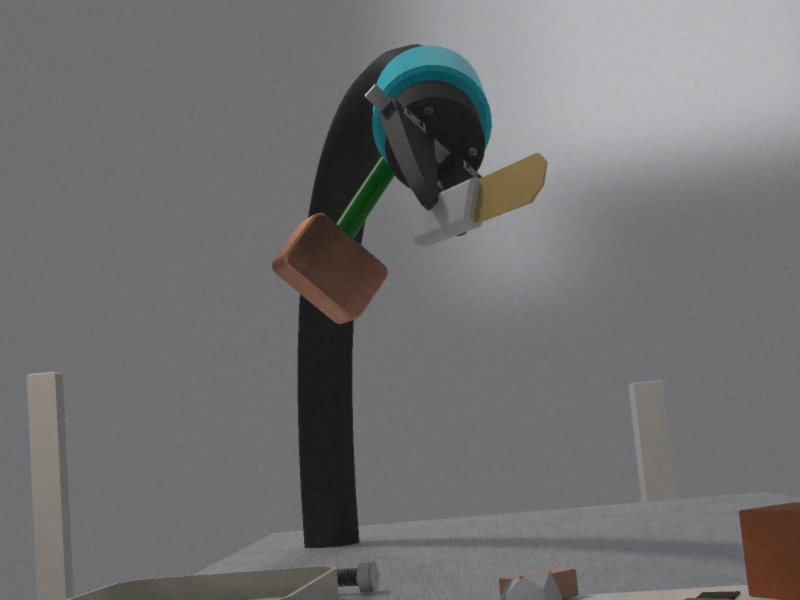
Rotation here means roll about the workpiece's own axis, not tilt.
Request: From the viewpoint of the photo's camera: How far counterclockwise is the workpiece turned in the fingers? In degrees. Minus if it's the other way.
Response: 24.7
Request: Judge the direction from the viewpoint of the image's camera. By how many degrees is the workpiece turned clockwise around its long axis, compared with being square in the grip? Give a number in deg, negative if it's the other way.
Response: -24.7
